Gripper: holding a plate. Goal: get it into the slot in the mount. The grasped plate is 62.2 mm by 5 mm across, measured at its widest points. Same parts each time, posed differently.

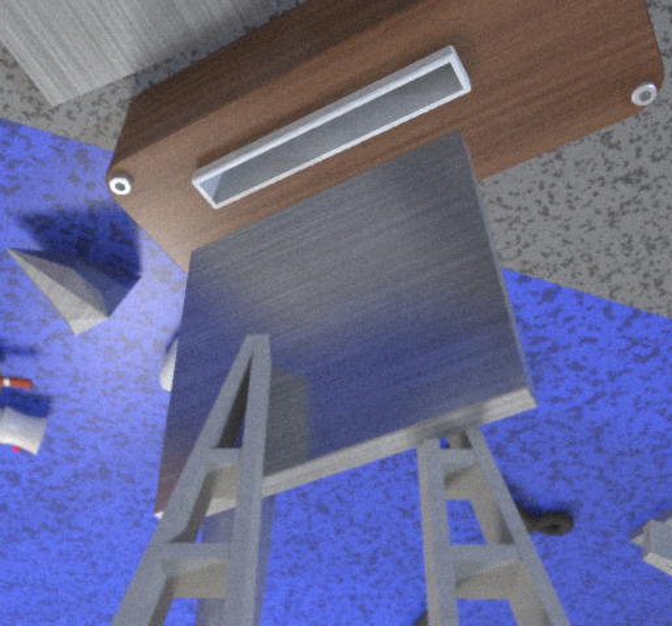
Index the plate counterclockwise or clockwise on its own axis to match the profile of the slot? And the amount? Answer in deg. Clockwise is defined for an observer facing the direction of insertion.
Counterclockwise, 2 deg
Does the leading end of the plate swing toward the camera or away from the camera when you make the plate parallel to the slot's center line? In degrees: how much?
Toward, 2 deg
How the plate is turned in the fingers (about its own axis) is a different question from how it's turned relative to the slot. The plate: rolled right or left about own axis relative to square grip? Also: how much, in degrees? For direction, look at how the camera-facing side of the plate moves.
Left, 28 deg
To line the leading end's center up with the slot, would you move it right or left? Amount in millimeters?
Left, 0.2 mm
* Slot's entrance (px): (324, 138)
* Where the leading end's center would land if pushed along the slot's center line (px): (324, 139)

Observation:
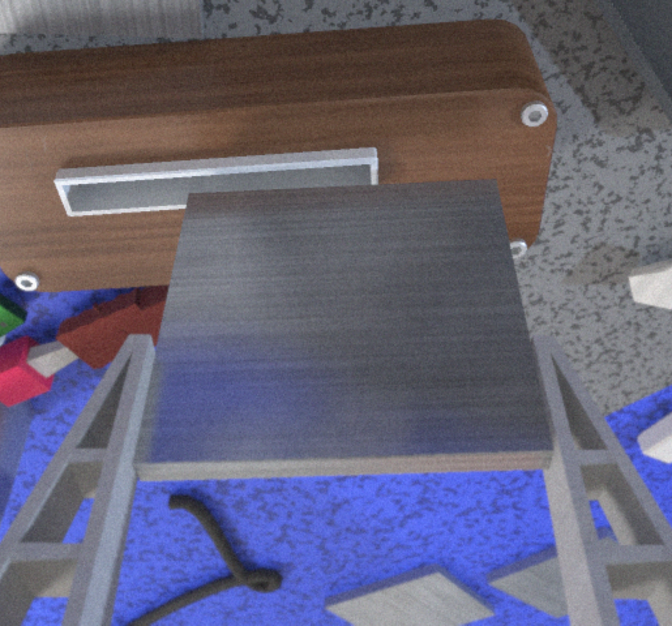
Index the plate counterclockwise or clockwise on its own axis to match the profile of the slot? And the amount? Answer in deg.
0 deg
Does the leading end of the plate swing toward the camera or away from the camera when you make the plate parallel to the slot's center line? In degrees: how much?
0 deg
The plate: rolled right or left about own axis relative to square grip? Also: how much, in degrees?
Left, 4 deg
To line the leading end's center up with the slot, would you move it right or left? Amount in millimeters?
Left, 25.5 mm
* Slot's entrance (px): (218, 188)
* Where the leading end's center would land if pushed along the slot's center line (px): (340, 178)

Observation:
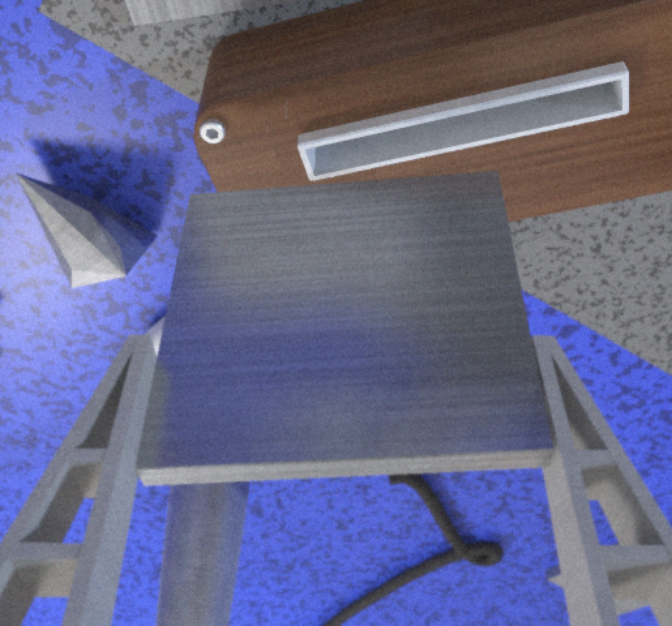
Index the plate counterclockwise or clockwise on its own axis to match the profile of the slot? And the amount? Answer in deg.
Counterclockwise, 9 deg
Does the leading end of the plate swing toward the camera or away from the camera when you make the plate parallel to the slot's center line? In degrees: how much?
Away, 1 deg
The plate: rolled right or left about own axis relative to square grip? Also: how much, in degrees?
Left, 6 deg
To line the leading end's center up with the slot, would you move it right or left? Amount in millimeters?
Right, 24.8 mm
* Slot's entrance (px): (459, 130)
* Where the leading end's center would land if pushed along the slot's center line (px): (343, 160)

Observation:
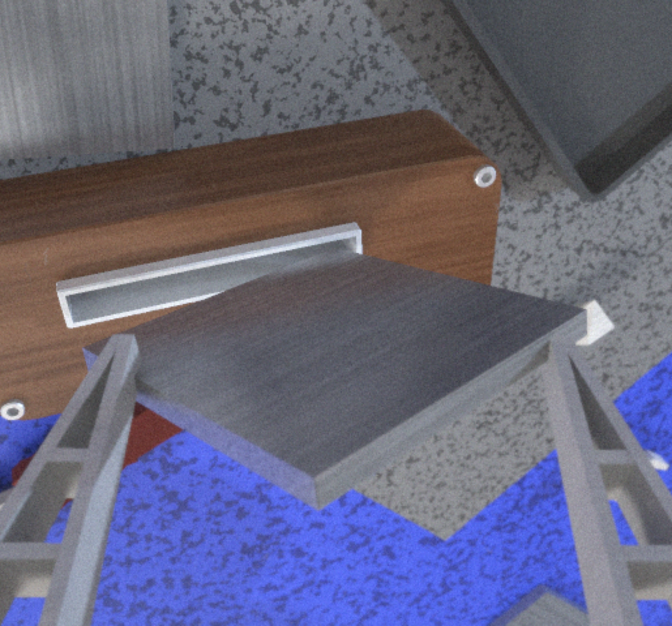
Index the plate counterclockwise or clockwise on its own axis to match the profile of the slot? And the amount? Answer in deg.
Counterclockwise, 3 deg
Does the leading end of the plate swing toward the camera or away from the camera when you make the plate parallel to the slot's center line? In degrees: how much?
Toward, 9 deg
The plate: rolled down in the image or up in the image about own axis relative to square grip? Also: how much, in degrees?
Down, 8 deg
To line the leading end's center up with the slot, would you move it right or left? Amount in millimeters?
Right, 0.9 mm
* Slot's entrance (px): (219, 278)
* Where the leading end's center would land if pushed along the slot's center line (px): (211, 268)

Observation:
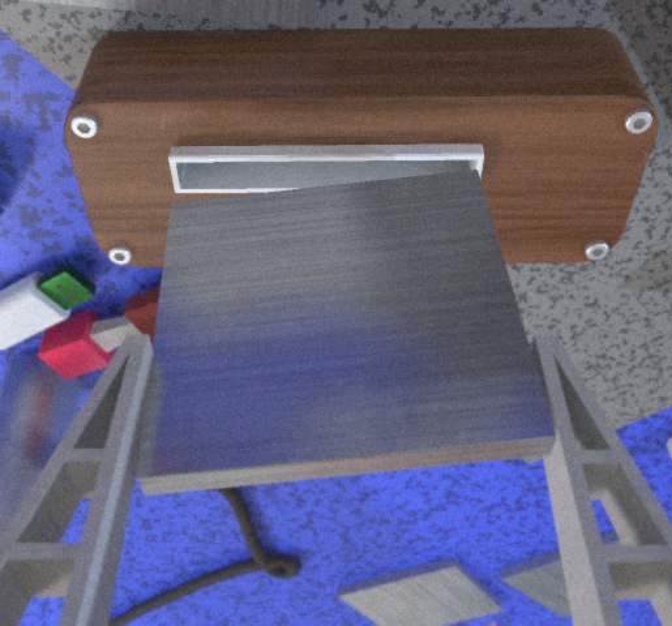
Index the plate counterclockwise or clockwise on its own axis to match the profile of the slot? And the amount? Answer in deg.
Clockwise, 5 deg
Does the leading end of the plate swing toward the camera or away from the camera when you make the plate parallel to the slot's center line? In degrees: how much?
0 deg
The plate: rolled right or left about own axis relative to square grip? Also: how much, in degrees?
Left, 5 deg
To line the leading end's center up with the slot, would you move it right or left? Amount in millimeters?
Right, 0.4 mm
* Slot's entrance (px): (326, 174)
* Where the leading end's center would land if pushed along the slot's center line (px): (324, 162)

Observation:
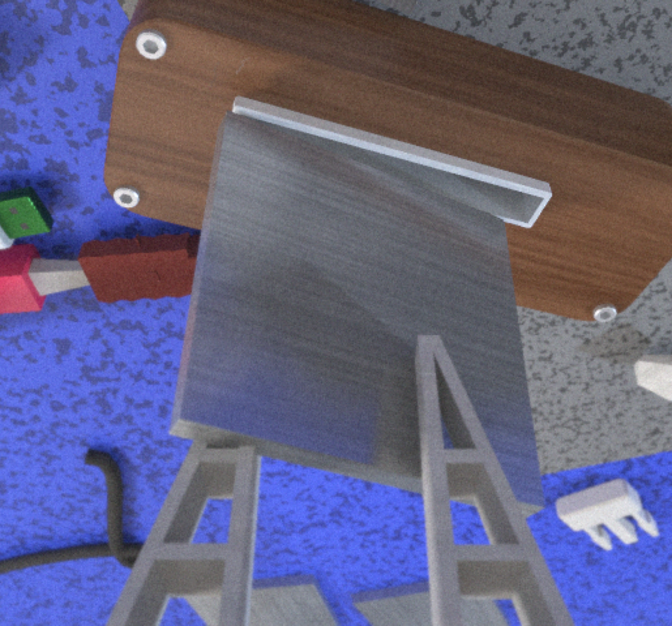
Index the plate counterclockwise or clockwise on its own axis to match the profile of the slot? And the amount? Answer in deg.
Counterclockwise, 9 deg
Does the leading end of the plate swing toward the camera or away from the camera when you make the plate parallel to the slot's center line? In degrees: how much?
Away, 6 deg
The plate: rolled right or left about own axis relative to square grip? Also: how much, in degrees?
Right, 27 deg
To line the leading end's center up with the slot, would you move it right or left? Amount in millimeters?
Right, 4.7 mm
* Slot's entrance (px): (392, 172)
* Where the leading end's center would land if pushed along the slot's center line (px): (369, 171)

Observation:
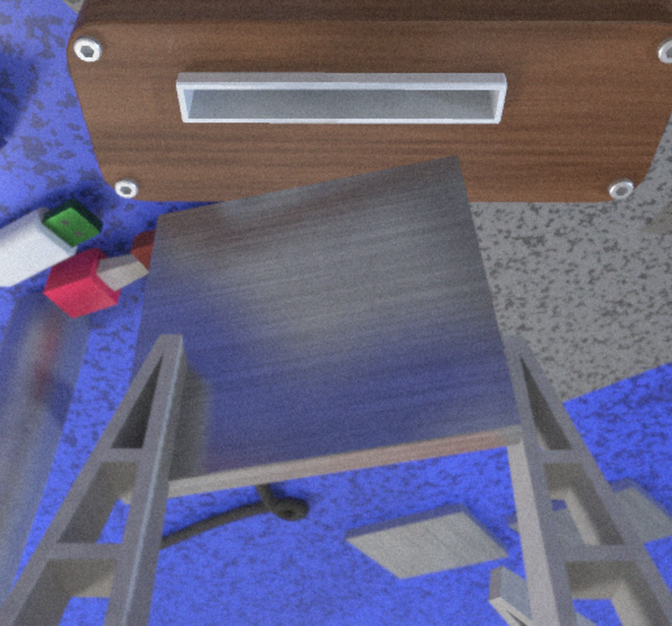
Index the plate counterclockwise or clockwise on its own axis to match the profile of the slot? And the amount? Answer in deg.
Clockwise, 12 deg
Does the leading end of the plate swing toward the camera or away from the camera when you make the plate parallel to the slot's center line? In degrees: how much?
Toward, 3 deg
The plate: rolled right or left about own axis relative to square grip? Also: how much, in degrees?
Left, 12 deg
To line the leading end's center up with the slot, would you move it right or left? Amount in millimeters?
Right, 6.6 mm
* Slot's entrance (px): (341, 104)
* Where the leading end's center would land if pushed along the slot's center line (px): (309, 144)

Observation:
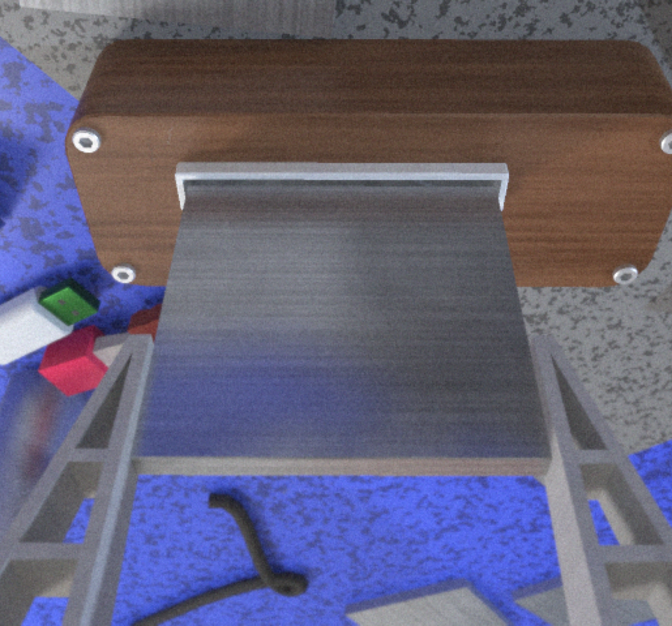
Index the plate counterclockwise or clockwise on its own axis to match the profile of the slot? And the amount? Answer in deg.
0 deg
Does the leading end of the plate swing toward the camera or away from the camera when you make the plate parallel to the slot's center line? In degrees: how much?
0 deg
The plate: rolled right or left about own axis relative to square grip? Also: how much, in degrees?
0 deg
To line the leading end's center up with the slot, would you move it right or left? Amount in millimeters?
0.0 mm
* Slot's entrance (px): (341, 193)
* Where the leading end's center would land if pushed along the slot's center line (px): (341, 193)
